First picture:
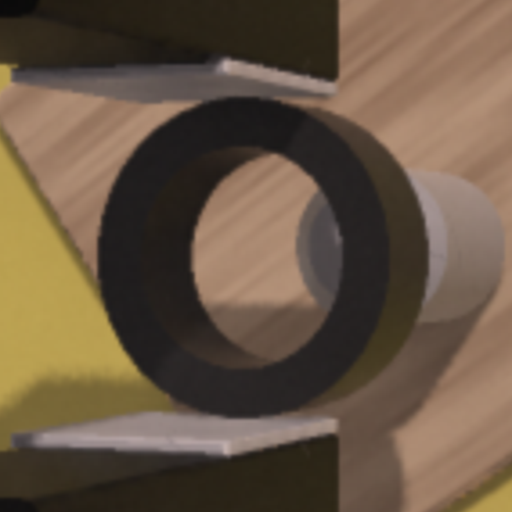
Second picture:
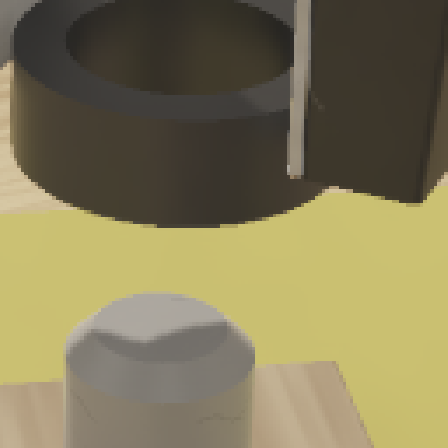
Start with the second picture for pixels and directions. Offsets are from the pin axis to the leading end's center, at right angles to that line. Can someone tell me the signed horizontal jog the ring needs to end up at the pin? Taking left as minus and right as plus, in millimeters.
-0.8 mm
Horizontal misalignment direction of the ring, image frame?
right
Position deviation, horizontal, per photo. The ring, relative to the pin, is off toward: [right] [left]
Right
